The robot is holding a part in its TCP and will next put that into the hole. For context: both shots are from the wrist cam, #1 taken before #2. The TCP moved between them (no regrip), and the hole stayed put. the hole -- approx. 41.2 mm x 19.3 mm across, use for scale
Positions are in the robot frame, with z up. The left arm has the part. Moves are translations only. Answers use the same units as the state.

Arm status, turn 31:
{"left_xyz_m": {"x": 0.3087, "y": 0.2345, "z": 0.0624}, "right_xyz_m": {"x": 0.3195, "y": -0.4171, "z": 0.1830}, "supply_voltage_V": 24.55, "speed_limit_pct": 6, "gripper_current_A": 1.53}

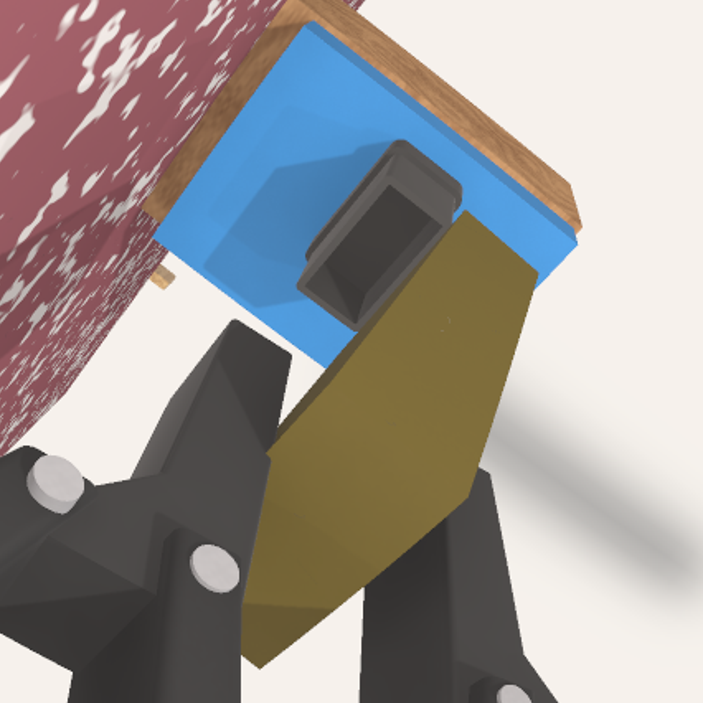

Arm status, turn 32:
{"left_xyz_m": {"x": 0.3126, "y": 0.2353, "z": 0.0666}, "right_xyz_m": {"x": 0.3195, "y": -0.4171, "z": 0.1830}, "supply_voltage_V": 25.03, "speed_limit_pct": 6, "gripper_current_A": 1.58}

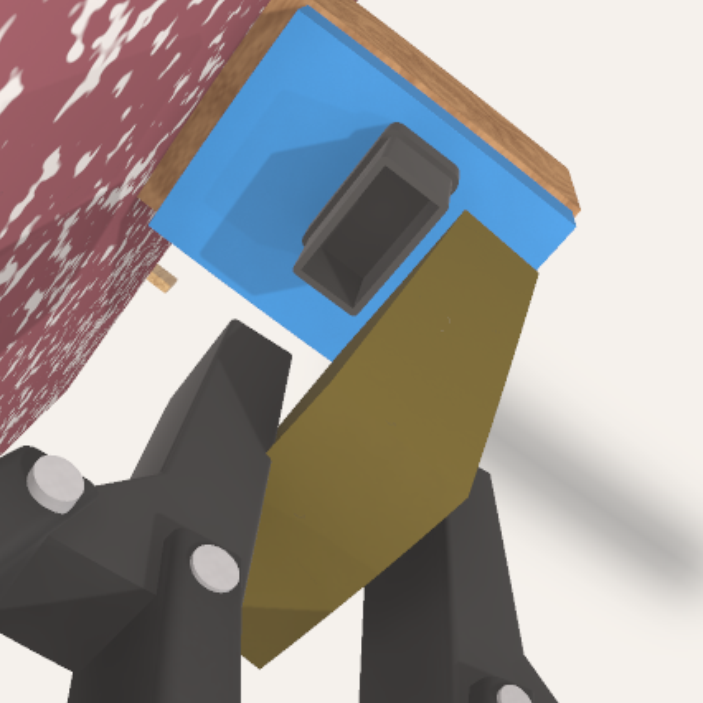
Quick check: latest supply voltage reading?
25.03 V

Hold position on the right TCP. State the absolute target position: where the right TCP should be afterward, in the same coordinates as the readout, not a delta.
{"x": 0.3195, "y": -0.4171, "z": 0.1830}
